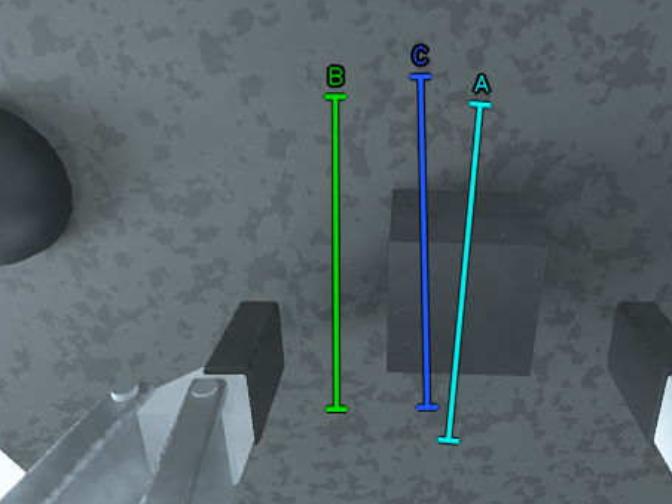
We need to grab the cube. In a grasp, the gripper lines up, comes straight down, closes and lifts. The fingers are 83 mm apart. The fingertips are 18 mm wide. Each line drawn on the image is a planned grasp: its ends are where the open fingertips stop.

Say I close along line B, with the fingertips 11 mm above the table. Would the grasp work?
No.
